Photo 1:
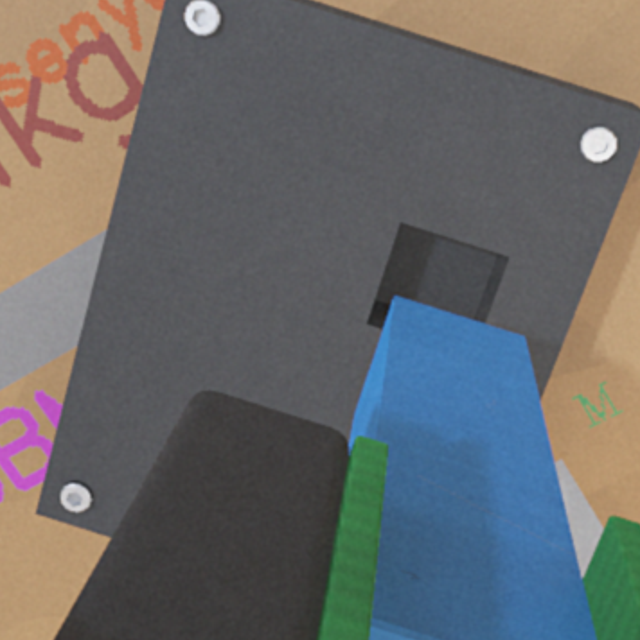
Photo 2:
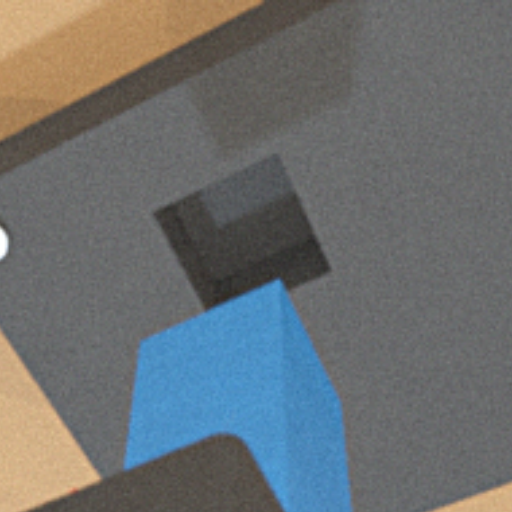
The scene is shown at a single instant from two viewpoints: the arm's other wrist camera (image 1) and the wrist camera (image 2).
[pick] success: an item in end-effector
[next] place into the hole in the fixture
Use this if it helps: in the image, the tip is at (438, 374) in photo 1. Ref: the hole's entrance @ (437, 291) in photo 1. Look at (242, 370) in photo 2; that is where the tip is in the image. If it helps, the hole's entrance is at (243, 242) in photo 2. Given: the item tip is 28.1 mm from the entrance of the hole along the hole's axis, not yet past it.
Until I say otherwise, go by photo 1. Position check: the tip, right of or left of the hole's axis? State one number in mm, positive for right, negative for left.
0.1

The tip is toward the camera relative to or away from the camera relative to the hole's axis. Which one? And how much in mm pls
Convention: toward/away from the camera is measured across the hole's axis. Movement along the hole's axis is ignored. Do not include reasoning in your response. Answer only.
away, 0.1 mm

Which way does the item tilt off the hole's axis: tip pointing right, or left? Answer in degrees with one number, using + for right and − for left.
0
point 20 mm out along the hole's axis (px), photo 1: (437, 346)
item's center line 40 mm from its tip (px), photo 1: (439, 606)
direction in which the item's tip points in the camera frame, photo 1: [0.07, -0.24, 0.97]
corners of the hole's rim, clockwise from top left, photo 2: (151, 212), (277, 151), (332, 271), (212, 324)
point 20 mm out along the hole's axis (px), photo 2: (242, 330)
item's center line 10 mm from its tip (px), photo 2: (241, 428)
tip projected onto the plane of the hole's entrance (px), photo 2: (243, 241)
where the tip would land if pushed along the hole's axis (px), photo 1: (438, 291)
